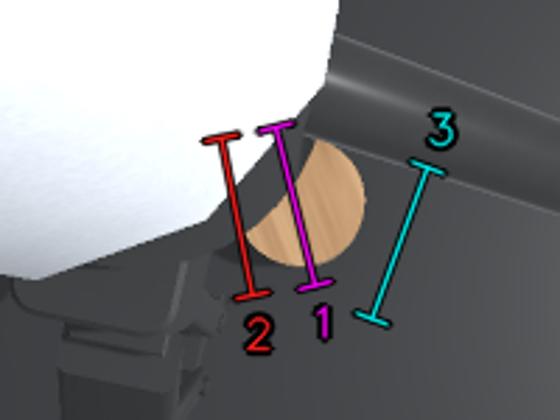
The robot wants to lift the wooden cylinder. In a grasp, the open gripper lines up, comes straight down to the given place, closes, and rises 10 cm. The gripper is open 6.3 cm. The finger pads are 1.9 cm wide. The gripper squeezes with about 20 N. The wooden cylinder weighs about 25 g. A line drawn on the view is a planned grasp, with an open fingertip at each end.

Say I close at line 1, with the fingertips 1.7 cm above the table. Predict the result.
It's held firmly, and lifts cleanly.
